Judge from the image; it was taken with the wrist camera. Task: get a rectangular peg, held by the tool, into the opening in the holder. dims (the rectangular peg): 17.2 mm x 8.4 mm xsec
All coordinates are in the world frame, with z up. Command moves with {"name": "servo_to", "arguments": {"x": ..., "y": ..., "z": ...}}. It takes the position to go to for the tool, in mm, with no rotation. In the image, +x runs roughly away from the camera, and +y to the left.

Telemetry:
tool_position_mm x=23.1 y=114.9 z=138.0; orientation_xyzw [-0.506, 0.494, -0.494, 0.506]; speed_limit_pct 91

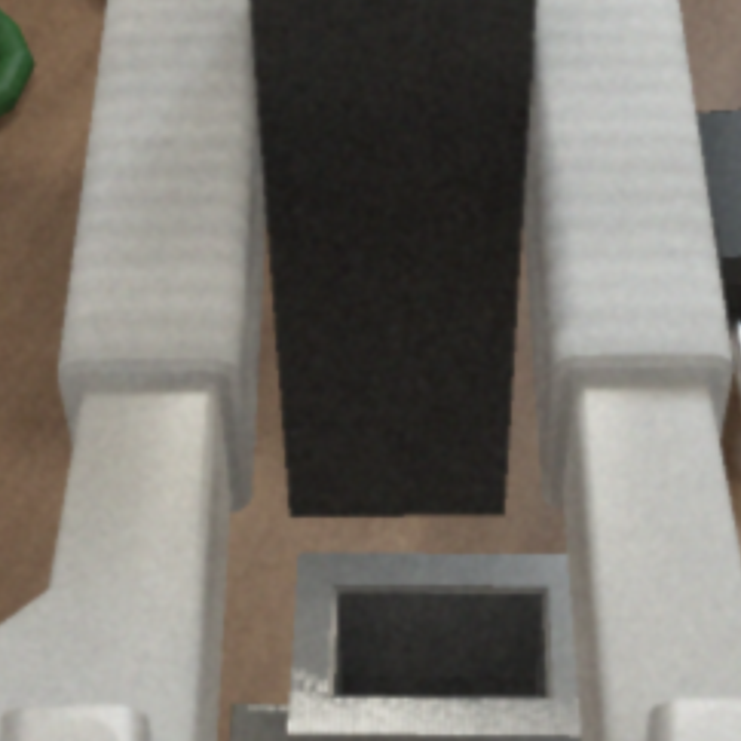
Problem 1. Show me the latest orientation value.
[-0.506, 0.494, -0.494, 0.506]
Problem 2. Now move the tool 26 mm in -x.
{"name": "servo_to", "arguments": {"x": -2.9, "y": 114.9, "z": 138.0}}
